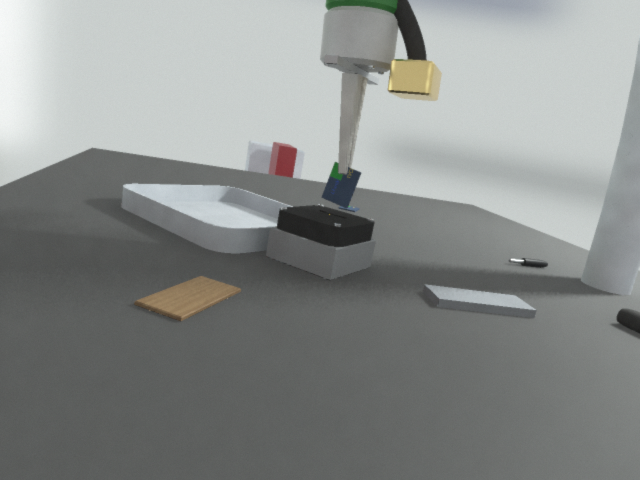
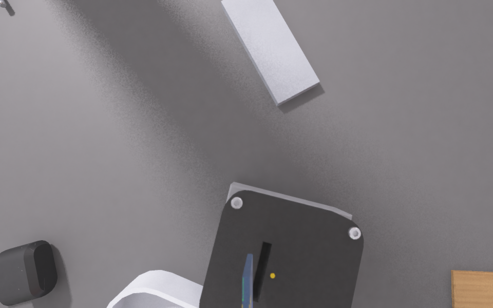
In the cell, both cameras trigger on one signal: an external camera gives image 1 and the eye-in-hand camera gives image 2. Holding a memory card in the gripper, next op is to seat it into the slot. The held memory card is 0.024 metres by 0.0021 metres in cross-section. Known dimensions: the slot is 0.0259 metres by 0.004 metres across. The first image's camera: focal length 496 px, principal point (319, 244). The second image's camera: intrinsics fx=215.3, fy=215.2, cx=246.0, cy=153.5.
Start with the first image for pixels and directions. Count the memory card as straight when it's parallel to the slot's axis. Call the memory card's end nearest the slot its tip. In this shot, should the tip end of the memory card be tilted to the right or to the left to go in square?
It should be tilted to the right.
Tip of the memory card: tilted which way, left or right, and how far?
11° to the left
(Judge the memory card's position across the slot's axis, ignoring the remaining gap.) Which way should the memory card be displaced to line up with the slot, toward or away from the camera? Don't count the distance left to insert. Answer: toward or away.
toward
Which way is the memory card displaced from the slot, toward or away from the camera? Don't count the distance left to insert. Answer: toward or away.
away
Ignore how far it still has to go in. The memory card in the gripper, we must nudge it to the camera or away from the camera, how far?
To the camera, 5.0 mm.
